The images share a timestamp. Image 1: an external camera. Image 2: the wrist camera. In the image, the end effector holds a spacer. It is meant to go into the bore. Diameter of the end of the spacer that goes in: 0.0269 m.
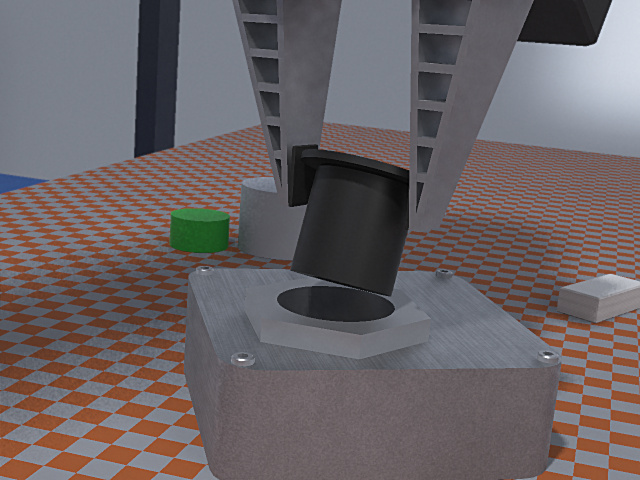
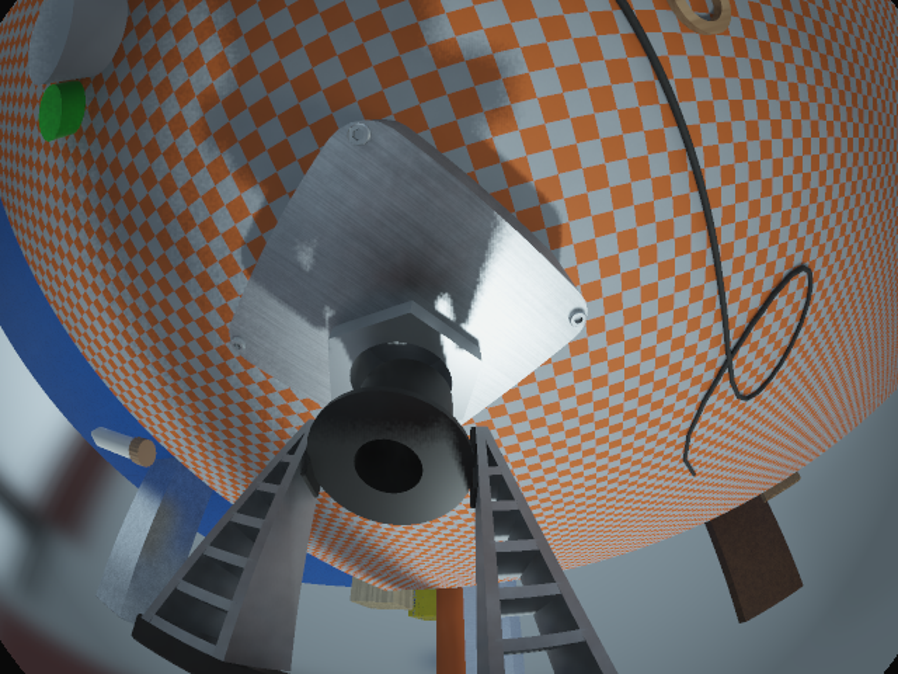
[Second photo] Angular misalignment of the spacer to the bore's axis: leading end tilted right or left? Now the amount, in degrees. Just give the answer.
5° right
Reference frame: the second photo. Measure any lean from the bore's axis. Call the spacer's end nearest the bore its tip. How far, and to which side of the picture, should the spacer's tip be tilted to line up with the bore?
5° to the left
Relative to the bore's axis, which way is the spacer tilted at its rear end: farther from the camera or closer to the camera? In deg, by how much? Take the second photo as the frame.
19° closer
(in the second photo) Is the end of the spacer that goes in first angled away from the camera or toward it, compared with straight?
away
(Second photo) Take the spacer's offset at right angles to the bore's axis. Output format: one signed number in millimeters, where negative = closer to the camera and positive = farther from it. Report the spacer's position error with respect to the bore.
1
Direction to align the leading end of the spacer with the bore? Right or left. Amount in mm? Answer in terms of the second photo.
2 mm left
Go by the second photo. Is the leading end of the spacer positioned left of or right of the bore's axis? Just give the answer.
Right
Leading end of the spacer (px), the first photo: (340, 283)
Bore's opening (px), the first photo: (335, 303)
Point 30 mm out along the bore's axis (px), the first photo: (345, 190)
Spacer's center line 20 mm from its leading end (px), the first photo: (359, 208)
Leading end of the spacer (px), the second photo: (406, 402)
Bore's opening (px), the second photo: (400, 383)
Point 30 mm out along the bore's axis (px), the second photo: (389, 469)
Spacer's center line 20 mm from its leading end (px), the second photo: (395, 440)
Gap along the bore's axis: 6 mm
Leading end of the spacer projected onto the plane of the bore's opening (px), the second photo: (407, 387)
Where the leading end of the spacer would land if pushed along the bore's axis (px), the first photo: (338, 306)
